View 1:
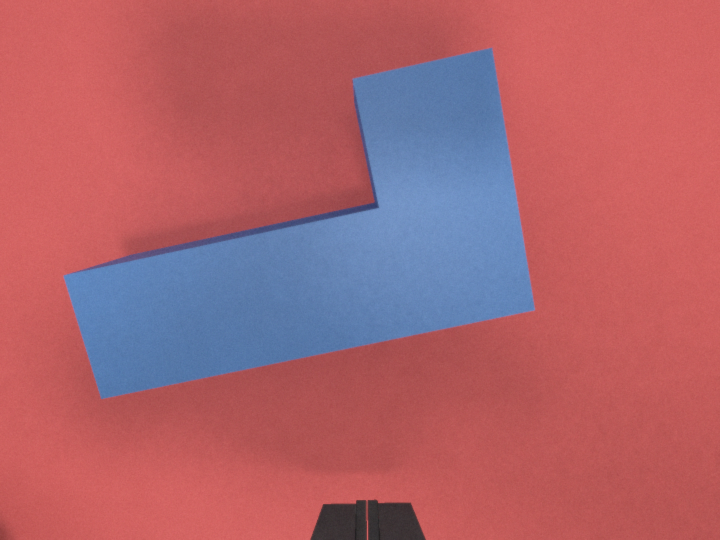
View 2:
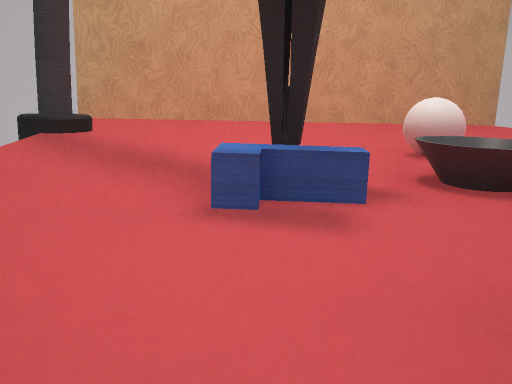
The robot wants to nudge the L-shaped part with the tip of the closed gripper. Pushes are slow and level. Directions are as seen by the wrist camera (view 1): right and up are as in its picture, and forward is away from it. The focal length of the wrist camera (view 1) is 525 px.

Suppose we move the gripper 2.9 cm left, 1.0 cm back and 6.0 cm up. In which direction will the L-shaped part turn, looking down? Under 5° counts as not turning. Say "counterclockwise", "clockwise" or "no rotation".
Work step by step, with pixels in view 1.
The push goes from (367, 523) to (204, 217).
In view 1, it goes mostly up.
The center of mass is at (332, 249). Projected to the push's height, it's at (329, 255).
The push's line passes left of the center of mass.
Pushing up, left of the center of mass, turns it clockwise.
Answer: clockwise

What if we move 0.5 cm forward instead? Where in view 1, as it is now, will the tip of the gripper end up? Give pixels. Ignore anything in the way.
(366, 512)
